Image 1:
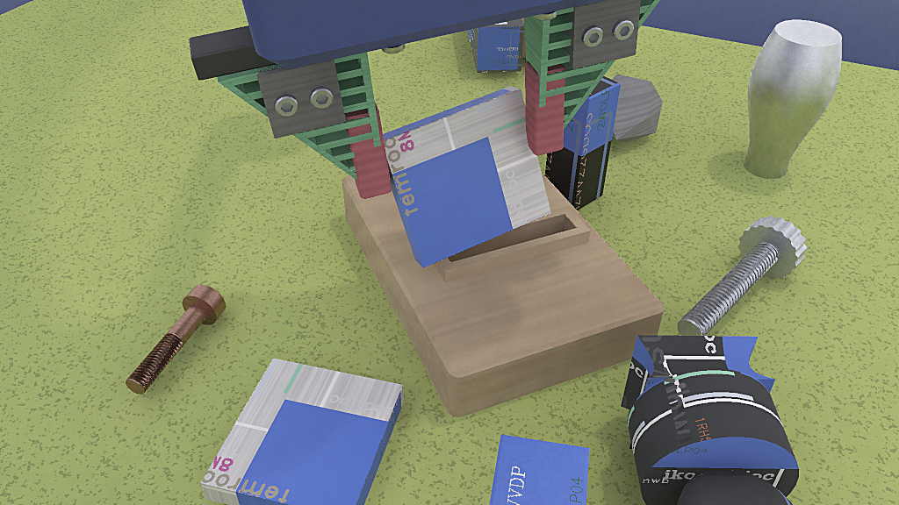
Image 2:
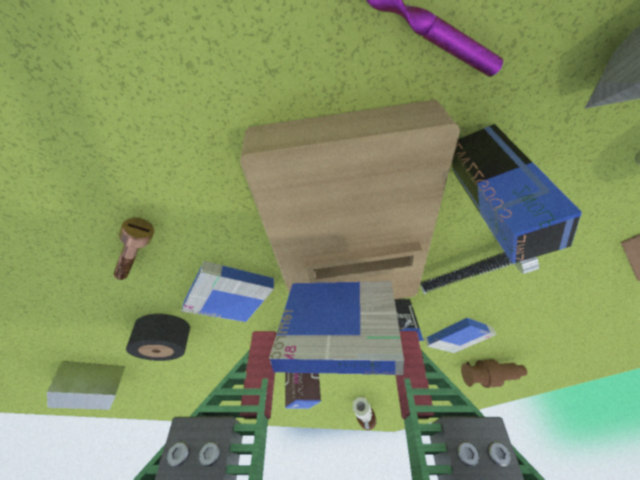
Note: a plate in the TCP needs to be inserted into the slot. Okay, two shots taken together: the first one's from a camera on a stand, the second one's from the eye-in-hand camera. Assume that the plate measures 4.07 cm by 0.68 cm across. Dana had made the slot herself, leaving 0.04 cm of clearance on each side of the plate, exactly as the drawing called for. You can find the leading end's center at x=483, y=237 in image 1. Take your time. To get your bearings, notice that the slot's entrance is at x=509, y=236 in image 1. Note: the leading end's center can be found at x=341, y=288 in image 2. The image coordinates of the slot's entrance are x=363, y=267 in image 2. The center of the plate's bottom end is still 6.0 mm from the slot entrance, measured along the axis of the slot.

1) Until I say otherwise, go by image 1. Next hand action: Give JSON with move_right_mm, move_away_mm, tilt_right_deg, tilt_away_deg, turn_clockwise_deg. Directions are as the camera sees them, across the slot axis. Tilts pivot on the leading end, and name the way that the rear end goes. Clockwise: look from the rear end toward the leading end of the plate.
{"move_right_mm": 7.5, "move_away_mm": 8.3, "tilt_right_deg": 17, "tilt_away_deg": -14, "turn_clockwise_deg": 0}
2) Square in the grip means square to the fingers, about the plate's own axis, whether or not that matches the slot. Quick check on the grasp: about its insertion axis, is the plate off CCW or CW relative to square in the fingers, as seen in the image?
CCW
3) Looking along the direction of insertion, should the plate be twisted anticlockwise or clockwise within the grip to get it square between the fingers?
clockwise
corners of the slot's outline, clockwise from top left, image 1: x=440, y=246, x=564, y=213, x=576, y=227, x=450, y=261
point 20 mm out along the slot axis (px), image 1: x=513, y=181
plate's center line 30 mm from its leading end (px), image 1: x=455, y=138
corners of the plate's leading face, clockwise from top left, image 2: x=292, y=283, x=391, y=280, x=391, y=293, x=295, y=295
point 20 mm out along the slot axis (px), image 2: x=373, y=311
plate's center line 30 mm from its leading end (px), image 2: x=336, y=346
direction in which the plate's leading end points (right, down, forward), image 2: [0.10, -0.48, 0.87]
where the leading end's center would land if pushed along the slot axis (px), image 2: x=339, y=276
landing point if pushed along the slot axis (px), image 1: x=483, y=253
